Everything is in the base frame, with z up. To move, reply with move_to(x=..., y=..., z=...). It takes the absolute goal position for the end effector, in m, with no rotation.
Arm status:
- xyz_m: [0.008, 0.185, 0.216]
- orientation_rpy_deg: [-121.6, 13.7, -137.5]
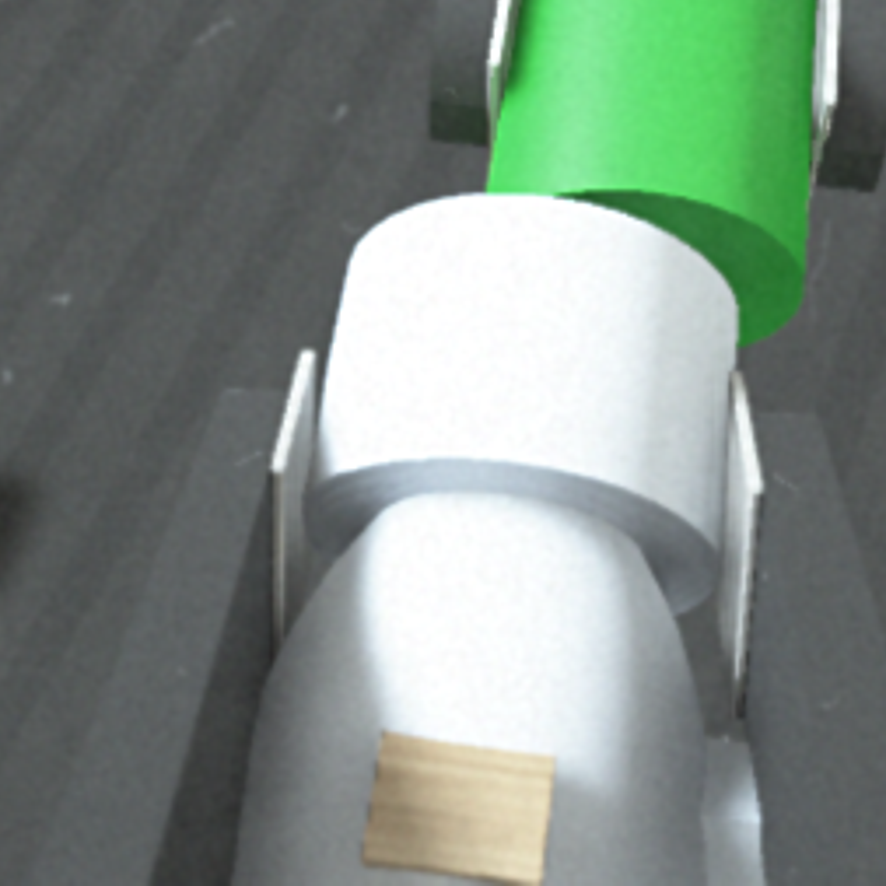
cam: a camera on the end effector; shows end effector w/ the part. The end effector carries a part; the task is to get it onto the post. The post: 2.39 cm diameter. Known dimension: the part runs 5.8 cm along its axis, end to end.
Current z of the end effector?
0.216
